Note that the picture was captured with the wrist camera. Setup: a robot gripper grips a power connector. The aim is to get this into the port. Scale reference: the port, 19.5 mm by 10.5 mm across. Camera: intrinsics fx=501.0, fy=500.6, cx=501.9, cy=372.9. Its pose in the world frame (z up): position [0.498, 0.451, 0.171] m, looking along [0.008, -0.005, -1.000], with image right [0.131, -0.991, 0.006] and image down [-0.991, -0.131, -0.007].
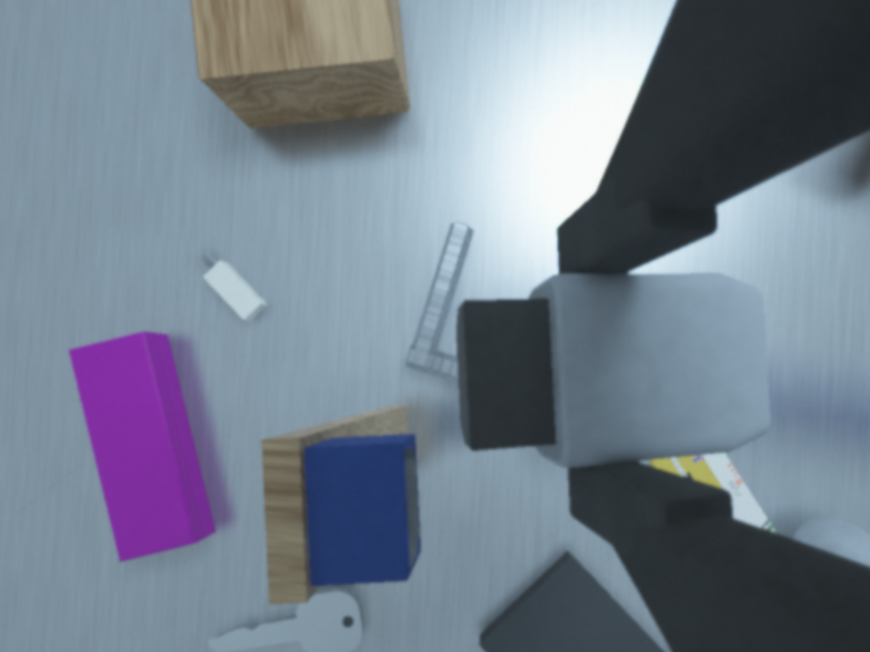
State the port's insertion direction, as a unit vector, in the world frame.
[-0.18, 0.98, 0.00]

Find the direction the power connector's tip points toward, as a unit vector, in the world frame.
[-0.18, 0.96, 0.19]

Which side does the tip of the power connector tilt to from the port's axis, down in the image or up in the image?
down

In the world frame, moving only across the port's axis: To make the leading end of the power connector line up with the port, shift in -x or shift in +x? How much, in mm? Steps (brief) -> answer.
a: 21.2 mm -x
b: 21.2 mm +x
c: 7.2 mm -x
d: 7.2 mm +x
Move down in the image ≈ 18.6 mm, along [-0.98, -0.18, 0.13]
Move away from the camera ≈ 22.6 mm, along [-0.13, -0.02, -0.99]
x: 18.6 × -0.98 + 22.6 × -0.13 = -21.2 mm
Answer: a

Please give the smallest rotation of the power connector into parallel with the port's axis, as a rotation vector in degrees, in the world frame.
[-11, -2, 0]

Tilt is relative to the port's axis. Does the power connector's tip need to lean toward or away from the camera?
It needs to lean away from the camera.

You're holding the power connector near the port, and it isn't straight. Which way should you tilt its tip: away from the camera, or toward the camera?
away

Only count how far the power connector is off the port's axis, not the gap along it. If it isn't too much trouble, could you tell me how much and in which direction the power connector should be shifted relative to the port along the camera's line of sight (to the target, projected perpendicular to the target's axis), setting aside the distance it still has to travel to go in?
22.6 mm away from the camera

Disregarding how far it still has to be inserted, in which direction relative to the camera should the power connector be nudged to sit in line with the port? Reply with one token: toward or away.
away

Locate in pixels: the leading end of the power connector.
[461, 376]

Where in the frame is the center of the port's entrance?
[412, 501]

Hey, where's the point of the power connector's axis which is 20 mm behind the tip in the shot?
[600, 369]

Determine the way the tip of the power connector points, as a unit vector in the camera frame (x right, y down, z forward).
[-0.98, 0.05, -0.20]

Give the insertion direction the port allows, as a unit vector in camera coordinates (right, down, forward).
[-1.00, 0.05, -0.01]

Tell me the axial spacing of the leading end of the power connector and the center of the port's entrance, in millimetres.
11.1

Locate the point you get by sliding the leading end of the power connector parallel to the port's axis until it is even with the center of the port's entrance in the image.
[379, 380]

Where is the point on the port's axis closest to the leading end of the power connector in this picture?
[476, 498]
